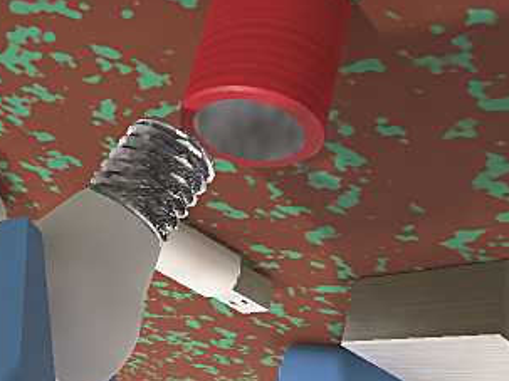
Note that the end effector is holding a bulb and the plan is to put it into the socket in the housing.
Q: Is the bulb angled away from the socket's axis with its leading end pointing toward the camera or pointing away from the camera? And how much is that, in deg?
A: 2.4° toward
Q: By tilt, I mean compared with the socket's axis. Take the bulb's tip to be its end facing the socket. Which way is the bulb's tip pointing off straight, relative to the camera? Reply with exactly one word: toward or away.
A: toward
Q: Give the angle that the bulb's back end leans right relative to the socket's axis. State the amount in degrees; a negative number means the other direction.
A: -19.0
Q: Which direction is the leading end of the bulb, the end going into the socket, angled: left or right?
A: right
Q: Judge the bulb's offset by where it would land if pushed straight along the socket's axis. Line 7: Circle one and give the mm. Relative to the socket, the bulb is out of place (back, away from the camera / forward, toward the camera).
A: Back, away from the camera, 2 mm
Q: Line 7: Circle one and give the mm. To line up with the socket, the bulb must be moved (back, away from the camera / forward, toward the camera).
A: Forward, toward the camera, 2 mm
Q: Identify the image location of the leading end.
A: [175, 147]
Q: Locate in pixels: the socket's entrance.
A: [248, 131]
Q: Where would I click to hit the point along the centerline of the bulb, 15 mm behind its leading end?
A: [103, 242]
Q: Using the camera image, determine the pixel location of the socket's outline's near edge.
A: [258, 101]
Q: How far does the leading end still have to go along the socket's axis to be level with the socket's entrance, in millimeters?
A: 3 mm
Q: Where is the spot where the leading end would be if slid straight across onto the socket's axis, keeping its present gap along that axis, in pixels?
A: [241, 156]
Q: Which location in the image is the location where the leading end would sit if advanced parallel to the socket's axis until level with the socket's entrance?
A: [181, 124]
